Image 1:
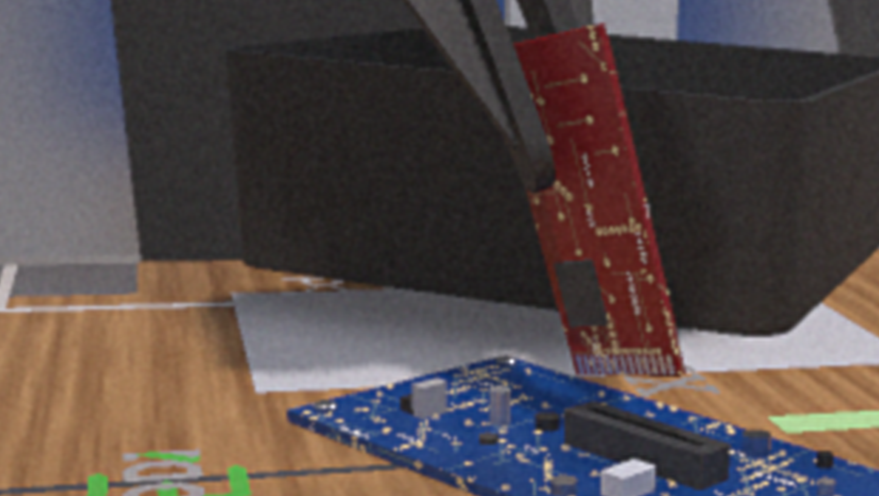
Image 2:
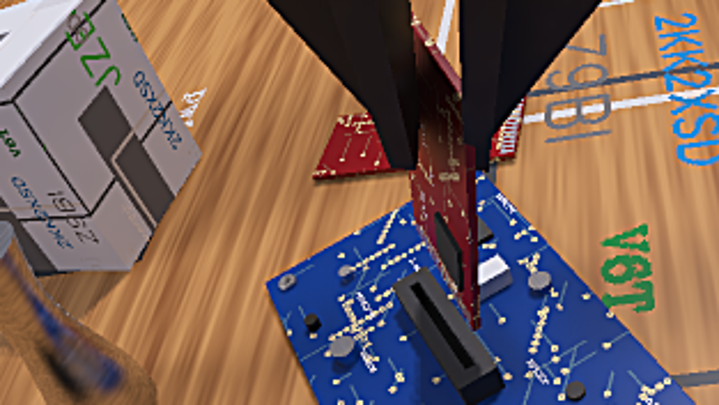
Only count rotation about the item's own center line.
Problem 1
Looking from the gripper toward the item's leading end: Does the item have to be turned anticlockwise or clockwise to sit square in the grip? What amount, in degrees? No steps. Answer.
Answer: clockwise, 27°
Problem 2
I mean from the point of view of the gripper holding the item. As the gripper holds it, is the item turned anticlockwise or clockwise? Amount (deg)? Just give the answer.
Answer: anticlockwise, 27°
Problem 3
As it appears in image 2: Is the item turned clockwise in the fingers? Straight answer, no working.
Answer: no
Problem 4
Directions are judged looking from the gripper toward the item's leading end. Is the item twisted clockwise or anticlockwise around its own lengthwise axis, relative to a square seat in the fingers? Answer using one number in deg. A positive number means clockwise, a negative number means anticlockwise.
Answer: -27
